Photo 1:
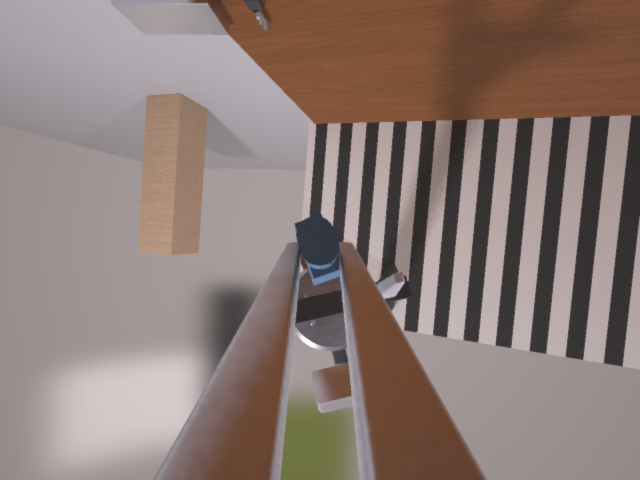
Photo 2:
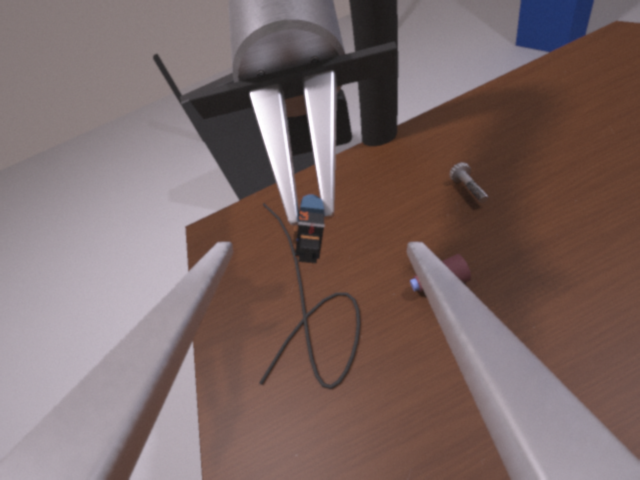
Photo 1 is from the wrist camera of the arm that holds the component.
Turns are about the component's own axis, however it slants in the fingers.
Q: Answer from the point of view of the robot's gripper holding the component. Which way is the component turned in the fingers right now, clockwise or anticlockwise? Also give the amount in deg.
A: 20° anticlockwise
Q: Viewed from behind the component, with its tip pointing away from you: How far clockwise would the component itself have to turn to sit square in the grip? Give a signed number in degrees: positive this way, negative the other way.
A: +20
